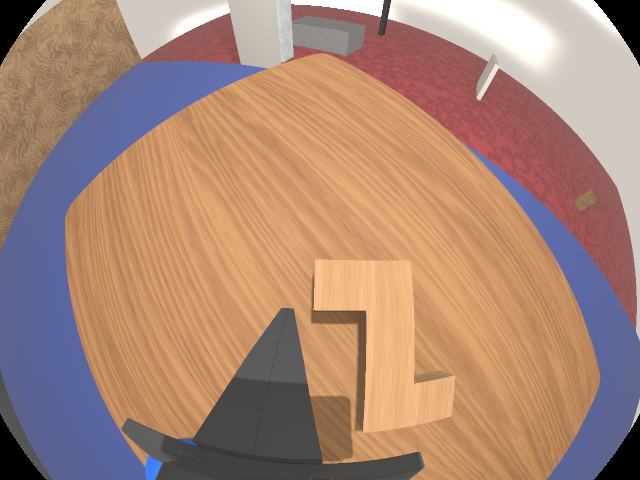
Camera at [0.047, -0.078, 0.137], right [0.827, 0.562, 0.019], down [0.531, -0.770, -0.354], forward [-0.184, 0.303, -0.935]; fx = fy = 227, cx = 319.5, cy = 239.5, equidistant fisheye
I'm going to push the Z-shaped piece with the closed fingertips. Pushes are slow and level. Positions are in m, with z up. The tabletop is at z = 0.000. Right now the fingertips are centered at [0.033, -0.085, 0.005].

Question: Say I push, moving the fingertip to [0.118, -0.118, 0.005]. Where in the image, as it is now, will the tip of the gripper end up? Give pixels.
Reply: [376, 432]

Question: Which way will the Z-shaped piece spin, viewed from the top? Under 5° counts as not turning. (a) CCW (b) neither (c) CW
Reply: a

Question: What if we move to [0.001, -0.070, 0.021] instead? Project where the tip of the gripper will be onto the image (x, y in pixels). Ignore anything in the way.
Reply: [254, 259]

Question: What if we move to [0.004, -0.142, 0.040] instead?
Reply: [166, 366]

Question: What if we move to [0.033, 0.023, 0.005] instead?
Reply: [379, 186]
